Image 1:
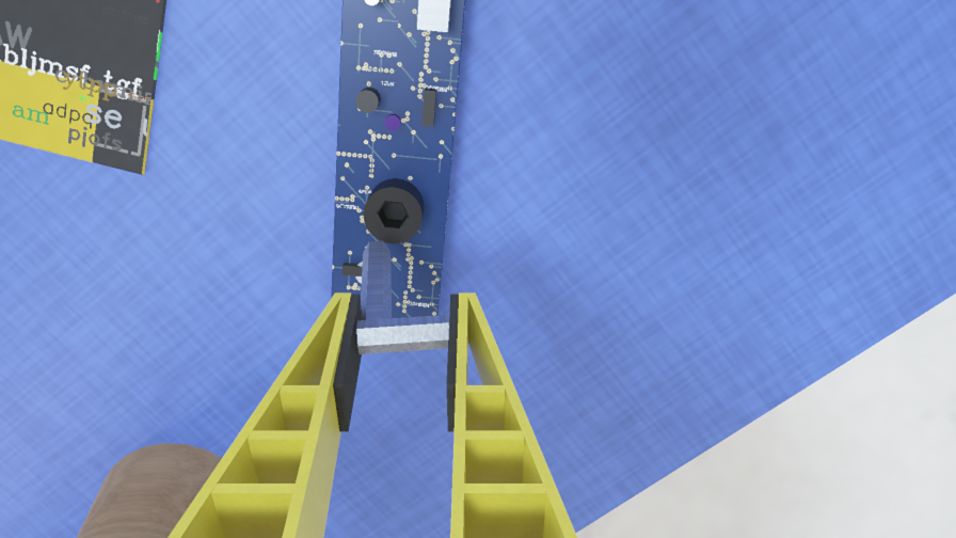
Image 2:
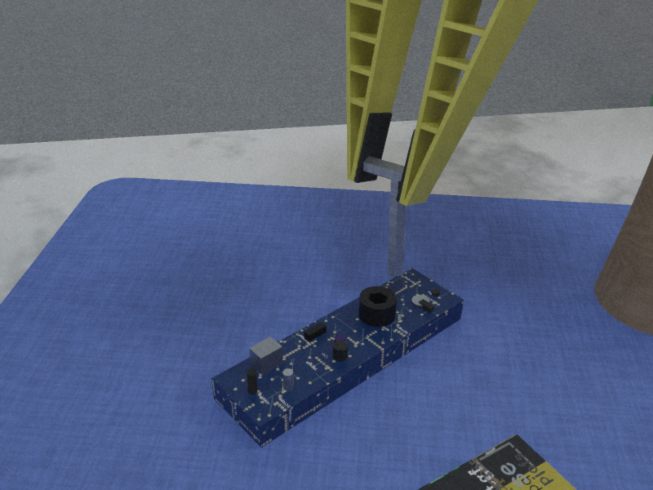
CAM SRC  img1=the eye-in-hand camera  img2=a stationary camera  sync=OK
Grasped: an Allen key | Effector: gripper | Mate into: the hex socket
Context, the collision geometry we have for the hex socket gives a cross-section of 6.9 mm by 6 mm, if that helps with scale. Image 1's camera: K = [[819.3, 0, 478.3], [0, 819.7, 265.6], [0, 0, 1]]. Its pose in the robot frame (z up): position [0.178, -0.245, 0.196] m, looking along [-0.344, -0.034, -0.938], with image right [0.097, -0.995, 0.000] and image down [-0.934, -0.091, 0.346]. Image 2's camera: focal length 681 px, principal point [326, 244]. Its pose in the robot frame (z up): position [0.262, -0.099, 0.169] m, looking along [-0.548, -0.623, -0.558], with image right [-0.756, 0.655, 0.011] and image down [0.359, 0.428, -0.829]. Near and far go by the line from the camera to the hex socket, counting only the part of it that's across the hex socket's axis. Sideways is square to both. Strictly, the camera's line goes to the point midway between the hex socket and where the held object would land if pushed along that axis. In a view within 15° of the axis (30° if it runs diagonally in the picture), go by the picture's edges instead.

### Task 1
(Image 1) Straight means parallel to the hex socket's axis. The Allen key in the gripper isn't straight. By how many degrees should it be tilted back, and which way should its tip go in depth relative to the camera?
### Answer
2°, tip away from the camera
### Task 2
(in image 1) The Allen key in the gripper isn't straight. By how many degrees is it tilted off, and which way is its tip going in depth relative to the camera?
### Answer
2°, tip toward the camera
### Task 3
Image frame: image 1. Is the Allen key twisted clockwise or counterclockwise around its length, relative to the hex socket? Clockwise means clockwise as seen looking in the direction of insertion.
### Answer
Counterclockwise
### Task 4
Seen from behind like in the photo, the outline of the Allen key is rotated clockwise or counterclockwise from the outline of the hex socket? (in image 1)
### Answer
counterclockwise
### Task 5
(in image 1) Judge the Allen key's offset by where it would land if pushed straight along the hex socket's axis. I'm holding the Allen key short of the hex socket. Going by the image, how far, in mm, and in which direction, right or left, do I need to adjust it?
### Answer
1 mm, right
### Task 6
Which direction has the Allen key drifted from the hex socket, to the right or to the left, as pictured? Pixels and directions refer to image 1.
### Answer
It has drifted to the left.
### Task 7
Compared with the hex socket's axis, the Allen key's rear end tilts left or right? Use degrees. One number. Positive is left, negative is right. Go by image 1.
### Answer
-7
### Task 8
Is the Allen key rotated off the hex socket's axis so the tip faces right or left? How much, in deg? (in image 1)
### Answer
7 deg left
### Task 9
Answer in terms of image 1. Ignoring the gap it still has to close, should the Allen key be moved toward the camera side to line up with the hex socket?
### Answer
Yes
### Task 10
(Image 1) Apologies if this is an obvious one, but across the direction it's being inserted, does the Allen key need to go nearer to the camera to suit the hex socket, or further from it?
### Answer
nearer
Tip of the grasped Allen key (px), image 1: [376, 251]
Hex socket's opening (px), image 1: [392, 215]
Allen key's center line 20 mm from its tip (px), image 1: [376, 292]
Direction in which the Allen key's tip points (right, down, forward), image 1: [-0.10, -0.42, 0.90]
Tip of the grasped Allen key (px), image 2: [395, 273]
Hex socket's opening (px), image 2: [378, 297]
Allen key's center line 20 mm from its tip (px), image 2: [397, 221]
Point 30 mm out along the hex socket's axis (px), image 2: [382, 226]
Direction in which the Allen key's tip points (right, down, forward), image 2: [0.01, 0.90, 0.44]
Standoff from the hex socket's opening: 9 mm
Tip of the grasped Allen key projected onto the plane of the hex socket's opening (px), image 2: [393, 294]
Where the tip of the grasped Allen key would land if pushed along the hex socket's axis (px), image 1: [381, 238]
